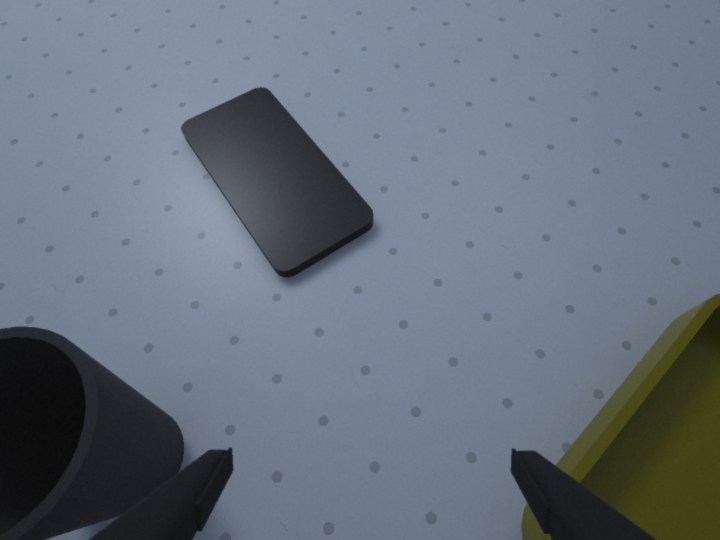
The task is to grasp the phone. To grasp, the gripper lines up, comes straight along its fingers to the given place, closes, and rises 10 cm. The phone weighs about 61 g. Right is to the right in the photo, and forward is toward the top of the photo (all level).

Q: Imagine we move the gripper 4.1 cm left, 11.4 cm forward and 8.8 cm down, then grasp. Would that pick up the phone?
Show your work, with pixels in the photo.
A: Open fingertips: (231, 245) and (357, 244)
Their height above the table: 1.4 cm
Way in: clear.
Between the pads: nothing. They close 0.5 cm short of it.
Answer: No.
